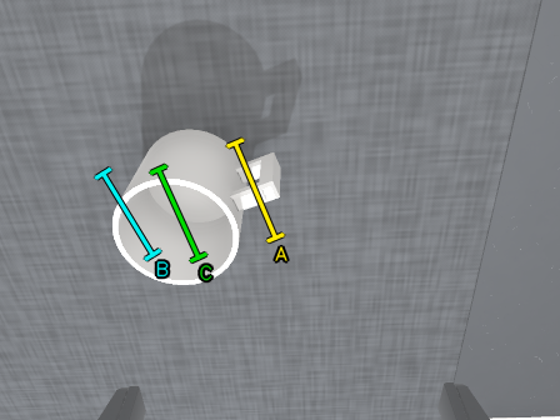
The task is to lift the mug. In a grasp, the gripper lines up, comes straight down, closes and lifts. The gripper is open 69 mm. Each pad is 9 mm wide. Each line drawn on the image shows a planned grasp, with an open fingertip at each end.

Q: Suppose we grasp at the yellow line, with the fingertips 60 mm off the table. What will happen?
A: It's held firmly, and lifts cleanly.
